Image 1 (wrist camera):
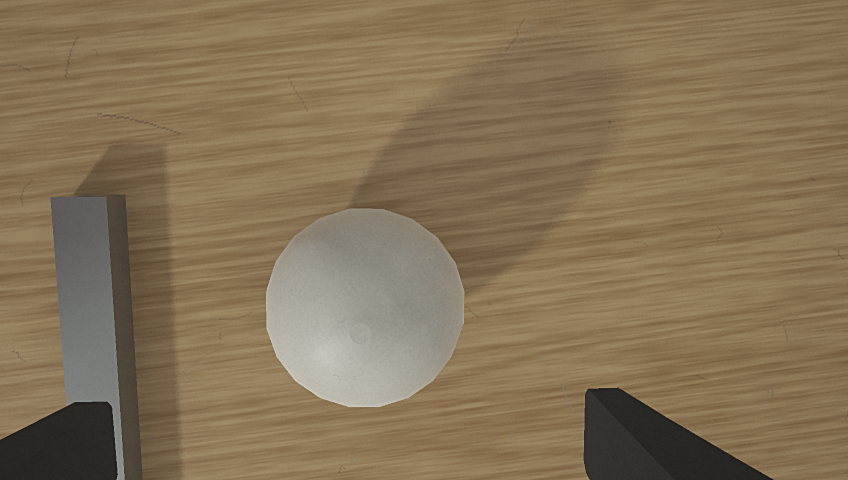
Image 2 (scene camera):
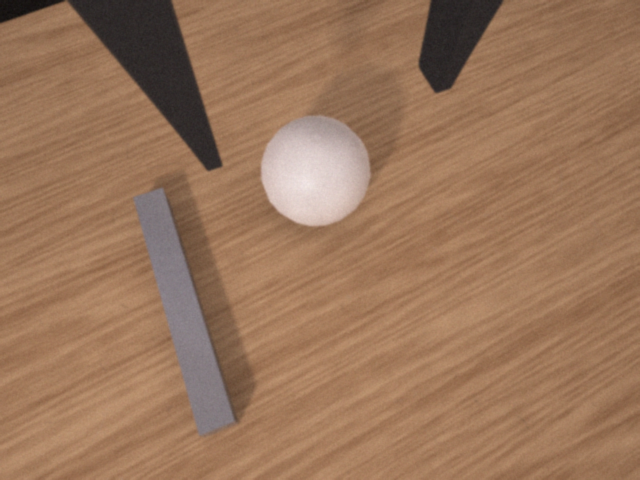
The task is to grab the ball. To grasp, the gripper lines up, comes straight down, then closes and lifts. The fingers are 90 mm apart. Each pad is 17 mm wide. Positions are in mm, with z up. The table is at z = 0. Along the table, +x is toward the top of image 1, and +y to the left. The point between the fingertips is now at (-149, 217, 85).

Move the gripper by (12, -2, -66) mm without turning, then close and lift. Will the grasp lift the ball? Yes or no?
Yes

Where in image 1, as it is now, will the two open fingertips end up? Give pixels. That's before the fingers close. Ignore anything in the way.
(220, 300) and (526, 293)

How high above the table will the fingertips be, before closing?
19 mm

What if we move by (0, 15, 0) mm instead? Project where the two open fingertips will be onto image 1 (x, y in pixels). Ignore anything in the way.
(34, 442) and (508, 428)
